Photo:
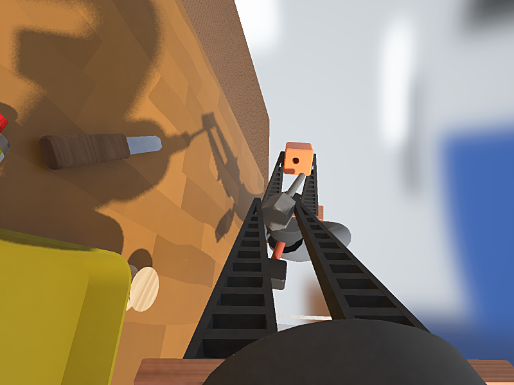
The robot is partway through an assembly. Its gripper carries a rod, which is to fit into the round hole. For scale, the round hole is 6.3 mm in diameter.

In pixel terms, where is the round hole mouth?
x=295, y=160
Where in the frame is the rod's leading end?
x=302, y=175
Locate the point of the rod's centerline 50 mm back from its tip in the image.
x=284, y=201
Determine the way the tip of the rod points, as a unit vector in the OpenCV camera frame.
[0.41, -0.43, 0.80]
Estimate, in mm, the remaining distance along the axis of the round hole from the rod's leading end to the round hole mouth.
Hard to tell from this far: about 0 to 21 mm. A closer look would settle it.
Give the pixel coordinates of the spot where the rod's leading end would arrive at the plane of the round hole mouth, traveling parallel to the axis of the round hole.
x=301, y=171
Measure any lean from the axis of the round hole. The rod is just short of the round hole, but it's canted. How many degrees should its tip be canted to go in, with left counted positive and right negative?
+16°
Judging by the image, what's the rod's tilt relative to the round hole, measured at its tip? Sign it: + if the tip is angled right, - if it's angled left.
16°
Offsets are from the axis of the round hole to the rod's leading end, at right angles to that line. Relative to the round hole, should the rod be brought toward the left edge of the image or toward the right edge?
It should be brought toward the left edge.
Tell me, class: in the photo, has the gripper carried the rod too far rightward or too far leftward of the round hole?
It has carried it too far rightward.
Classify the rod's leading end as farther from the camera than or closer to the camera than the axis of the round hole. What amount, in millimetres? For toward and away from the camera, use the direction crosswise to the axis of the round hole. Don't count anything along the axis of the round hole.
farther, 11.0 mm
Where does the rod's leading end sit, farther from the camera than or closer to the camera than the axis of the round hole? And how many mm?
farther, 11.0 mm
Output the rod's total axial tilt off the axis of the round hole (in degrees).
16 deg
